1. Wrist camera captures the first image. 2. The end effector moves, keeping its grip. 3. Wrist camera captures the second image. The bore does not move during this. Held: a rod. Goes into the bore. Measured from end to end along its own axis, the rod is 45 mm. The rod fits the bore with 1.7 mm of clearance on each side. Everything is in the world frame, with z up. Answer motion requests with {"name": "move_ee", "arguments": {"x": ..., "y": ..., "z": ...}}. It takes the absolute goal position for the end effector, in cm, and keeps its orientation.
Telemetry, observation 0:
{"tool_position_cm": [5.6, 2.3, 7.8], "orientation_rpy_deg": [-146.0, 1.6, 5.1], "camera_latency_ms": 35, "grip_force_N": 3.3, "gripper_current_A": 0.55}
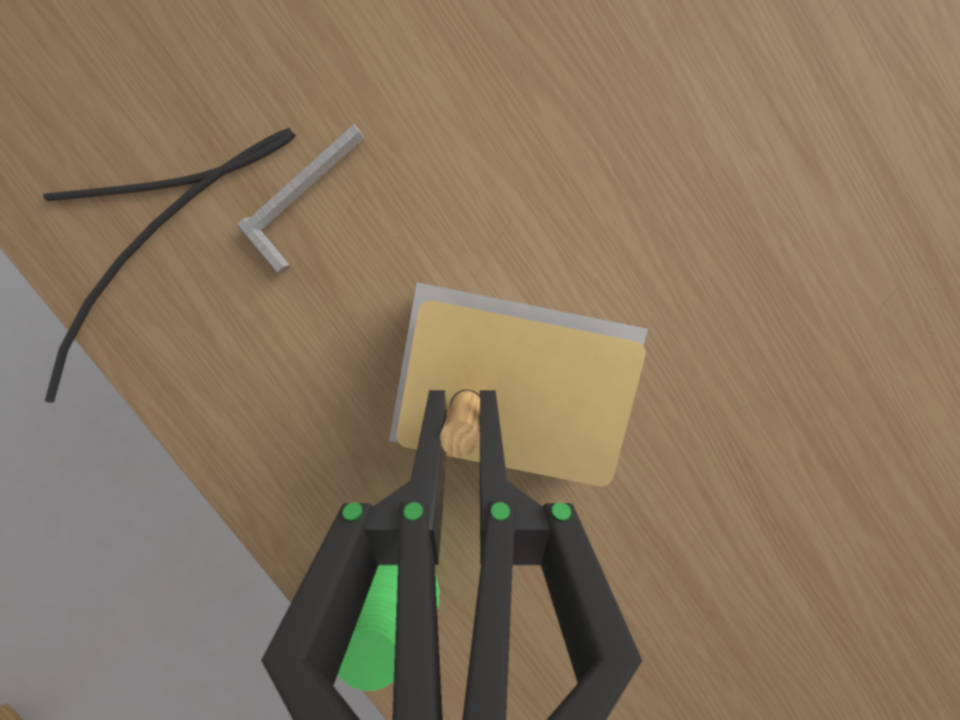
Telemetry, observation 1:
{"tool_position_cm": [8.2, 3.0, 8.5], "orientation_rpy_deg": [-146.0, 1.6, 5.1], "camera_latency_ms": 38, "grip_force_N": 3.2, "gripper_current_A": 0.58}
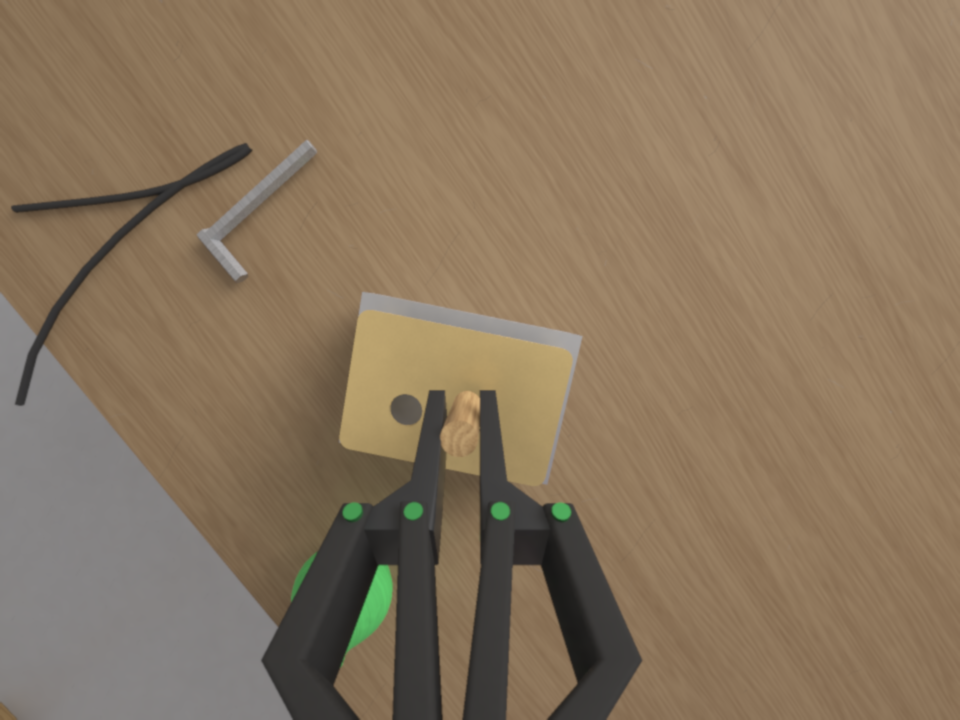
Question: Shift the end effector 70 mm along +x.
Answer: {"name": "move_ee", "arguments": {"x": 15.2, "y": 3.0, "z": 8.5}}

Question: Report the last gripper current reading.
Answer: 0.58 A
